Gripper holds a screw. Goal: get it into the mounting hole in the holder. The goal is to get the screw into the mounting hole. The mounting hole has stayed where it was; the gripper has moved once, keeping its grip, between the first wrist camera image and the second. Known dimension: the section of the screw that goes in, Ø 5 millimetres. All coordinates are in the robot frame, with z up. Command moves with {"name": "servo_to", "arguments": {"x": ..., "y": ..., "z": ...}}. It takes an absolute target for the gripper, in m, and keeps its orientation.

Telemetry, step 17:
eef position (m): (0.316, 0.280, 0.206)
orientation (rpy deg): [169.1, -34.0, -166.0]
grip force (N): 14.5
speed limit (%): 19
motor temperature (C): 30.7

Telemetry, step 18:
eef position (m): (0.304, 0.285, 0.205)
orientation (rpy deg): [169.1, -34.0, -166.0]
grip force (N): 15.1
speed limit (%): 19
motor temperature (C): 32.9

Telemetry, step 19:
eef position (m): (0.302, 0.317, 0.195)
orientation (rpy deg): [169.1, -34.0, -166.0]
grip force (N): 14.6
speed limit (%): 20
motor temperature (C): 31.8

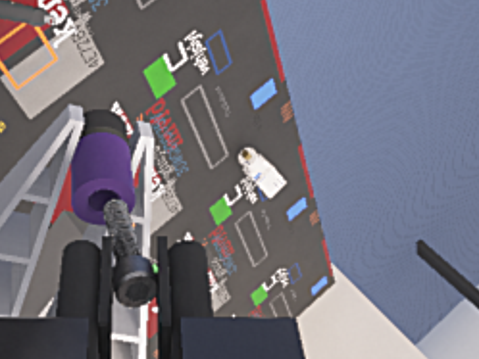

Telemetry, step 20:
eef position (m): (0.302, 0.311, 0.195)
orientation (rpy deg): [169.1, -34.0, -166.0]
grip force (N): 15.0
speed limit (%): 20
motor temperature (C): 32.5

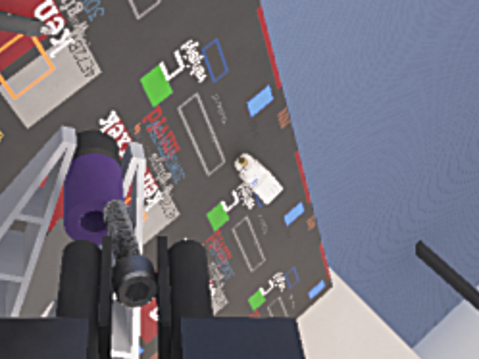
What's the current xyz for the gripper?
(0.302, 0.311, 0.195)
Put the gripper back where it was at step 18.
{"name": "servo_to", "arguments": {"x": 0.304, "y": 0.285, "z": 0.205}}
